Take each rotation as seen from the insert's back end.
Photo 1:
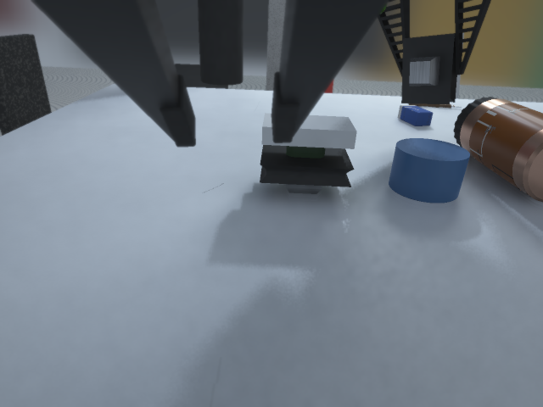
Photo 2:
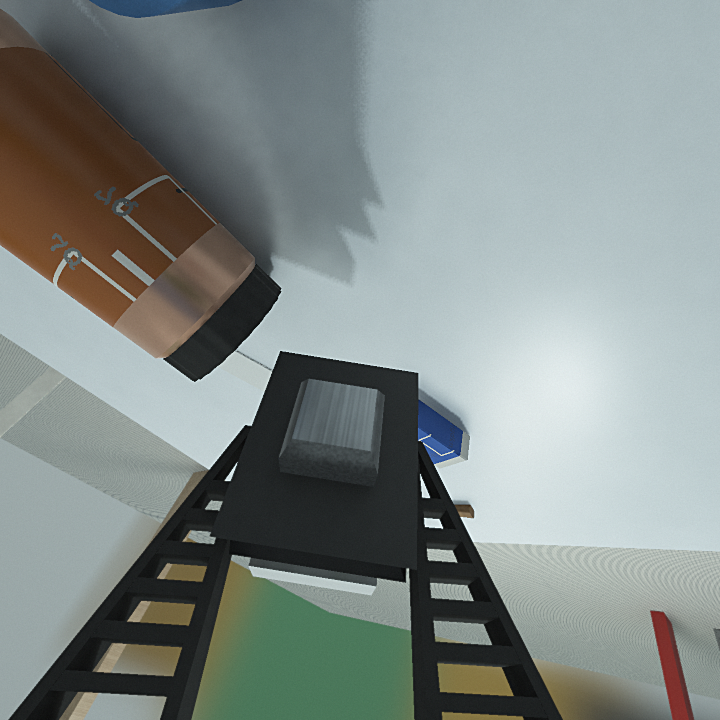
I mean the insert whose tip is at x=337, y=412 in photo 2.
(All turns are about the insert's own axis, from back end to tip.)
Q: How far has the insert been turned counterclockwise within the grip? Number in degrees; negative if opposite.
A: 4
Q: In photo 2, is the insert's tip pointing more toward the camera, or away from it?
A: toward
